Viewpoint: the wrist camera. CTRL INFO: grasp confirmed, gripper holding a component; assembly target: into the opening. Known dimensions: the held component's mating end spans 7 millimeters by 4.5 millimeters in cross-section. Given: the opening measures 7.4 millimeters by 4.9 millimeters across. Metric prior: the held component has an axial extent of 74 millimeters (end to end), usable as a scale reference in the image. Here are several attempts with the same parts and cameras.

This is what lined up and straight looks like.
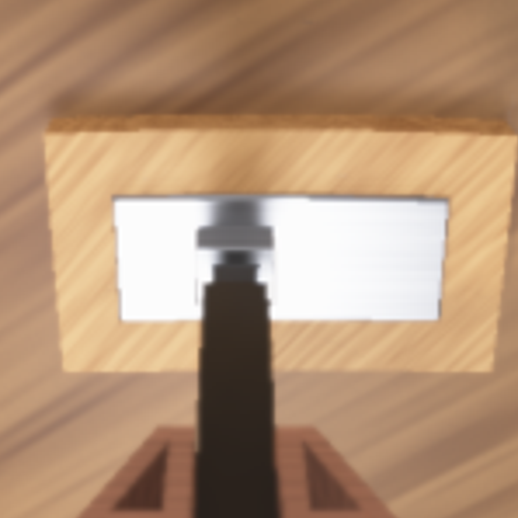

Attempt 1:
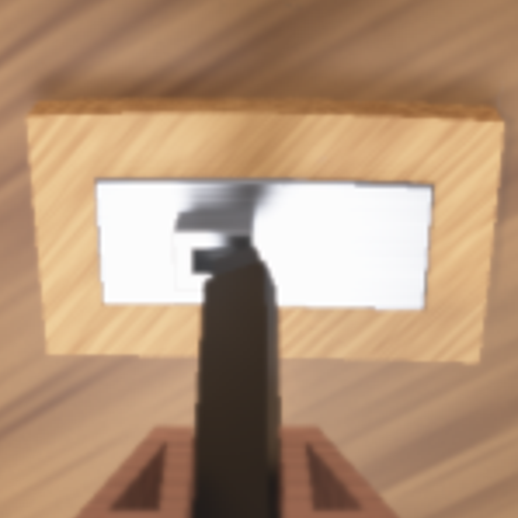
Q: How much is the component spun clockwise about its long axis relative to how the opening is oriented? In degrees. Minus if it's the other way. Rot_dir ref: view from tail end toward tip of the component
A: -21
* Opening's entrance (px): (213, 261)
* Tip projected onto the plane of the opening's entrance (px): (240, 262)

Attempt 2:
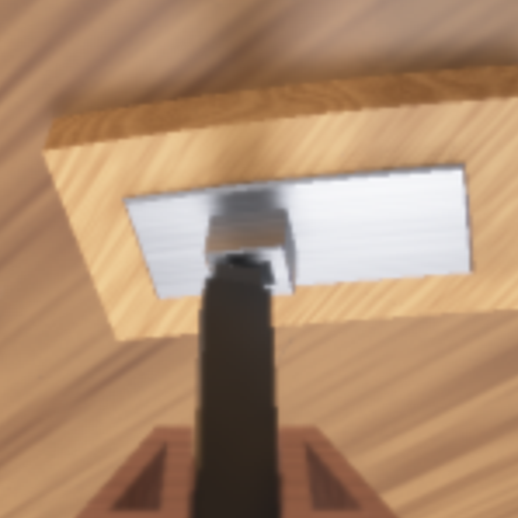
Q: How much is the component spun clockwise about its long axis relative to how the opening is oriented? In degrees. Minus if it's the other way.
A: 21
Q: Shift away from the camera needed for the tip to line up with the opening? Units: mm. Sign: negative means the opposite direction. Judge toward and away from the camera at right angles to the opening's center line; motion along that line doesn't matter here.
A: -0.2
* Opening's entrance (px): (249, 275)
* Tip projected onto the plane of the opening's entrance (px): (235, 274)

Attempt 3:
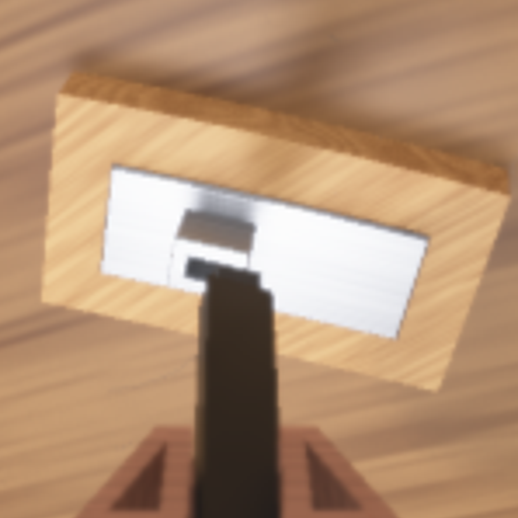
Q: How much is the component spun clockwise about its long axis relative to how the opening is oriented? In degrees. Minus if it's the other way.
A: 5
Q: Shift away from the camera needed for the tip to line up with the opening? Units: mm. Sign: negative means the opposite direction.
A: 5.3
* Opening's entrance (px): (207, 271)
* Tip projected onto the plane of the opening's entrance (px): (242, 253)
